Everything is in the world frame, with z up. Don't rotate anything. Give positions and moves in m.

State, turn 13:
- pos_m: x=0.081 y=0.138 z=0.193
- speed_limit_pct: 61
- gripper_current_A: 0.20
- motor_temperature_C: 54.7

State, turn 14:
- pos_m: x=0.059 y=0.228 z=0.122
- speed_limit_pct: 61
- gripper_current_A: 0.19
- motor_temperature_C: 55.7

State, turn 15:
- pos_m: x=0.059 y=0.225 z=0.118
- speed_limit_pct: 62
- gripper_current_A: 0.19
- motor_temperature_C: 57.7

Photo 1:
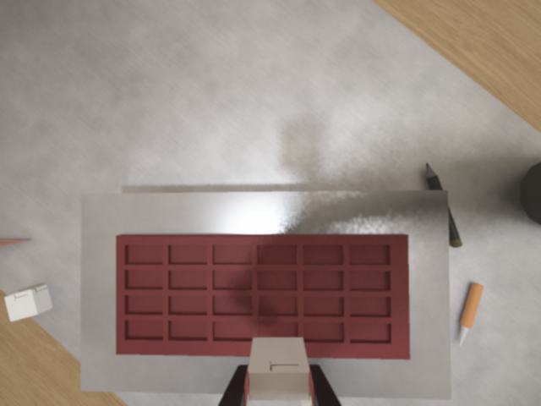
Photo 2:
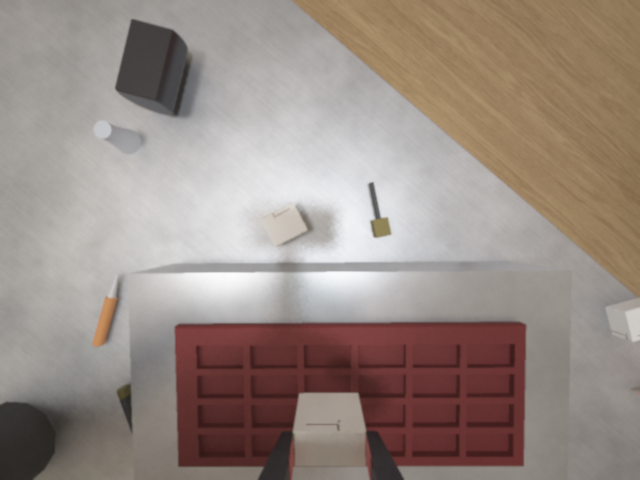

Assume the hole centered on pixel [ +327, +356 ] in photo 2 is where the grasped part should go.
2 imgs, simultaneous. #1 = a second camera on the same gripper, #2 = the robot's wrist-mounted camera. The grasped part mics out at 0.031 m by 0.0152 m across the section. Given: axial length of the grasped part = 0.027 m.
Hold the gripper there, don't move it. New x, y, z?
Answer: x=0.059 y=0.225 z=0.118
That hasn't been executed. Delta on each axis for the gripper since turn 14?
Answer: x=0.000 y=-0.003 z=-0.004
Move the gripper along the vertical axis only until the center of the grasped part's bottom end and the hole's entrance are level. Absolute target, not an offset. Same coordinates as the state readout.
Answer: x=0.059 y=0.225 z=0.084
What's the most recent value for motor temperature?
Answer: 57.7 C
